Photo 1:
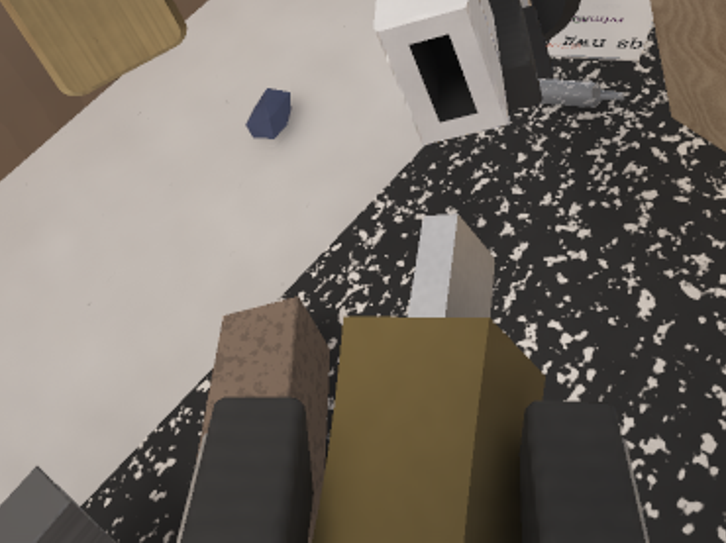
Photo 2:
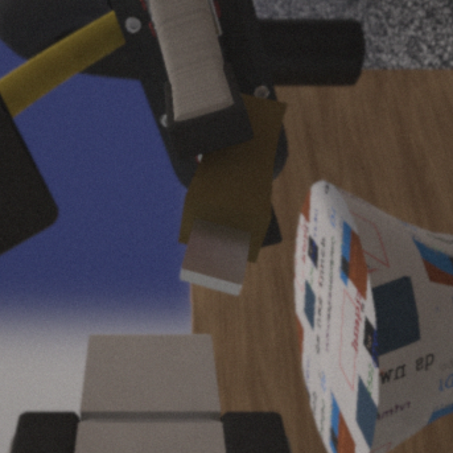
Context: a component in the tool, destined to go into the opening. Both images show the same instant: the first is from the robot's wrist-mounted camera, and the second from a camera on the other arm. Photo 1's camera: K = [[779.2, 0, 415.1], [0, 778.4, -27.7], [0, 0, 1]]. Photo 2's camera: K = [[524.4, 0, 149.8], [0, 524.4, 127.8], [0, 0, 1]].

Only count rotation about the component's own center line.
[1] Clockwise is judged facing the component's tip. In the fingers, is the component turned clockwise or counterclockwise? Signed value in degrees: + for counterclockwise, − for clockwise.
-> -25
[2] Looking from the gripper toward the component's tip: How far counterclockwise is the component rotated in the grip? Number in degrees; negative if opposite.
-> +25
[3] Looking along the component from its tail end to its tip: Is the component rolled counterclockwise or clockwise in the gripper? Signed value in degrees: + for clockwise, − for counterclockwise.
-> -25
